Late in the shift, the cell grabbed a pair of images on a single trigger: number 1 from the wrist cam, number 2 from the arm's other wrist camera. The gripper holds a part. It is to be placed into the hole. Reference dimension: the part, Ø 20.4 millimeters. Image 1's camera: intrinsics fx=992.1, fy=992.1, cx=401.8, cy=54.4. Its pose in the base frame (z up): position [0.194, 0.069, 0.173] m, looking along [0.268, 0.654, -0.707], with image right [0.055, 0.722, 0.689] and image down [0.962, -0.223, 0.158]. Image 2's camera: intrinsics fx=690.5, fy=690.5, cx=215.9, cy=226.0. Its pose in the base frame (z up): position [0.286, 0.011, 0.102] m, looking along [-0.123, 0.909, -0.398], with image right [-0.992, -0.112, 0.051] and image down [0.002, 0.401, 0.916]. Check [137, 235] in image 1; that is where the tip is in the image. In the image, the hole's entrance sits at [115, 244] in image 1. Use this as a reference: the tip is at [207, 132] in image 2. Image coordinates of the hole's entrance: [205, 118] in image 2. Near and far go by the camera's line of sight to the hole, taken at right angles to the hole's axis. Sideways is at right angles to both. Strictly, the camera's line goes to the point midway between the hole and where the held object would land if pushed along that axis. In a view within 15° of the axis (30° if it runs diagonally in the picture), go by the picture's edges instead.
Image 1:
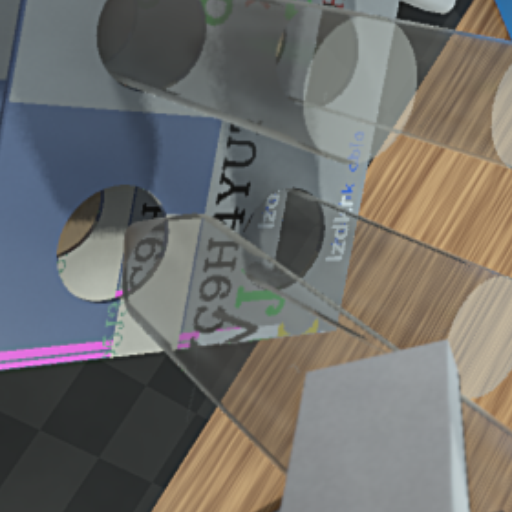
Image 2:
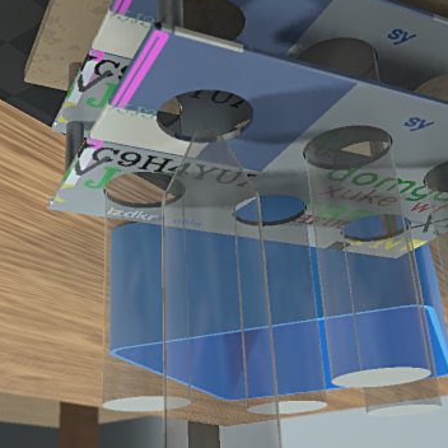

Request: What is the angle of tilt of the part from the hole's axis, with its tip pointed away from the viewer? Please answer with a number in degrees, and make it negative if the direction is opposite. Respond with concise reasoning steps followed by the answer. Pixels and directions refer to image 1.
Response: If it were straight, the part would be seen about 35° from end-on
It's seen about 31° from end-on
Its tail end leans 35 - 31 = 4° toward the viewer, so its tip points away from the viewer
Answer: 4

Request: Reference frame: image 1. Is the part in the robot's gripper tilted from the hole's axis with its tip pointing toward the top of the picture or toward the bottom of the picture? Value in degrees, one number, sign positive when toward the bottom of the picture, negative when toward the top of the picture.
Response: -6

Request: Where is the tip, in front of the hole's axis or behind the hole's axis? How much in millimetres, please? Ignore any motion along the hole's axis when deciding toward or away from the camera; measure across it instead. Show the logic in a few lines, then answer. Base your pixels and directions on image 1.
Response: Image 1: tip at [137, 235], hole at [115, 244]
Image 2: tip at [207, 132], hole at [205, 118]
Let g be the gap along the axis, d the offset away from image 1's camera, and s the offset downward in image 1
s ≈ -3.3 mm
In image 1 it looks 2.5 mm out along the axis: 0.56 g + 0.83 d + 0.01 s = 2.5
In image 2 it looks 3.2 mm out along the axis: 0.84 g + 0.32 d - 0.43 s = 3.2
Solving: g = 1.3 mm, d = 2.2 mm
Answer: 2.2 mm behind

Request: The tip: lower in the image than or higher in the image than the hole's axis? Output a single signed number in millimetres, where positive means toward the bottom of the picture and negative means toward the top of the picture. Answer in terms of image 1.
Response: -3.3

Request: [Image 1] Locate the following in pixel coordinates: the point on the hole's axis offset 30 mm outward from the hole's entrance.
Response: [209, 301]

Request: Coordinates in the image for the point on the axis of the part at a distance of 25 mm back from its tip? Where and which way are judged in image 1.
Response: [200, 289]

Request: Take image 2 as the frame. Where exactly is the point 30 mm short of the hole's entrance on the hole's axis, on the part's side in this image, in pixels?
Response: [212, 245]

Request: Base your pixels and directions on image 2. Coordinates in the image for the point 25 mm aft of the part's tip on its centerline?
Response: [212, 229]

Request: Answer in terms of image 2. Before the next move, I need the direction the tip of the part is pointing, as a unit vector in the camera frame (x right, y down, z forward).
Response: [-0.05, -0.86, 0.50]

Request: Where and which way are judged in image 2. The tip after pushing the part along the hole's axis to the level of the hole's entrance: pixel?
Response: [206, 127]

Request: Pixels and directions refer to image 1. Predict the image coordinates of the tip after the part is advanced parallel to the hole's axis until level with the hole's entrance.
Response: [134, 232]

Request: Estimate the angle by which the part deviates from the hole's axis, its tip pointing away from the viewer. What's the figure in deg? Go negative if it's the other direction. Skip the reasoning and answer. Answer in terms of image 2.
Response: 7

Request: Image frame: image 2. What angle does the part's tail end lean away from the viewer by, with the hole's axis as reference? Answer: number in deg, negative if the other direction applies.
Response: -7
